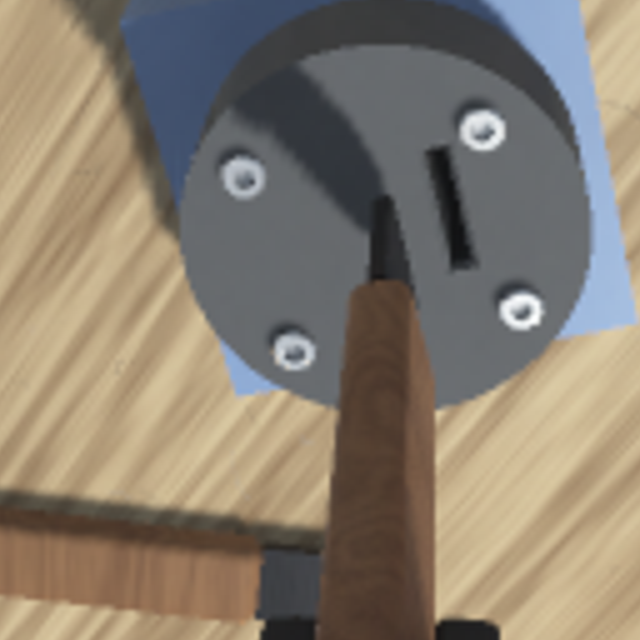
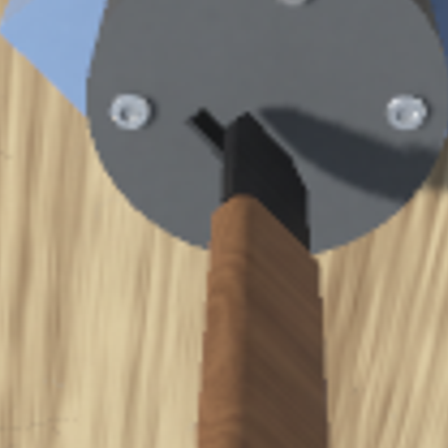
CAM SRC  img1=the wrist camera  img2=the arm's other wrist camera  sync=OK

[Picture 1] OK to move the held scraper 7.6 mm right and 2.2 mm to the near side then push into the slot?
Yes. It's already straight, so go ahead.
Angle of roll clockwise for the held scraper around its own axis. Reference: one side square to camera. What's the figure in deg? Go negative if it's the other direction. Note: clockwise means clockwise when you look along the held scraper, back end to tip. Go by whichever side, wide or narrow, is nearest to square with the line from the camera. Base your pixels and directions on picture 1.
-15
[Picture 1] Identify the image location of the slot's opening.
x=448, y=208
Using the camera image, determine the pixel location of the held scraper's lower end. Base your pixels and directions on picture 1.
x=397, y=229
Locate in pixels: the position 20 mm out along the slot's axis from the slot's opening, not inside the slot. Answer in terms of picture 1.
x=449, y=270
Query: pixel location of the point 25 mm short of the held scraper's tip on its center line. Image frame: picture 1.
x=393, y=312
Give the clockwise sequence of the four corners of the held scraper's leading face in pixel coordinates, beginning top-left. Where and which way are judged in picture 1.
x=384, y=195, x=392, y=194, x=409, y=262, x=402, y=264
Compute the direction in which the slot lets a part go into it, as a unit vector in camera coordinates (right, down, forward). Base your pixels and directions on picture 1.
[0.02, -0.44, 0.90]
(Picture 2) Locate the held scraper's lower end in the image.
x=267, y=136
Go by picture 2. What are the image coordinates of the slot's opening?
x=234, y=155
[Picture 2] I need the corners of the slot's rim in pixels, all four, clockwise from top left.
x=190, y=122, x=204, y=112, x=277, y=186, x=262, y=196
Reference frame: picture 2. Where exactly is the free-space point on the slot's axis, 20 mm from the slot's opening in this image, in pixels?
x=231, y=216
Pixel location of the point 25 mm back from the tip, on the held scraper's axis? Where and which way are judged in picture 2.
x=266, y=214
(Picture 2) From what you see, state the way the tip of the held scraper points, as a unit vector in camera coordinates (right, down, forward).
[0.00, -0.49, 0.87]
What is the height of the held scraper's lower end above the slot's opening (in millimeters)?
3.0
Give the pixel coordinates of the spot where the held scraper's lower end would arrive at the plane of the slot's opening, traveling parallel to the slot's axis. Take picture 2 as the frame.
x=267, y=127
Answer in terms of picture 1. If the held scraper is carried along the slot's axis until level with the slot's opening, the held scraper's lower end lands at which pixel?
x=397, y=220
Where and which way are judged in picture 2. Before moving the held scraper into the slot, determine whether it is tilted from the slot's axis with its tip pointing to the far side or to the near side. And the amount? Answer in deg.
0°
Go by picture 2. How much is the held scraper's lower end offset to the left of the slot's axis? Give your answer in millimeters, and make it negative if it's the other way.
-5.6
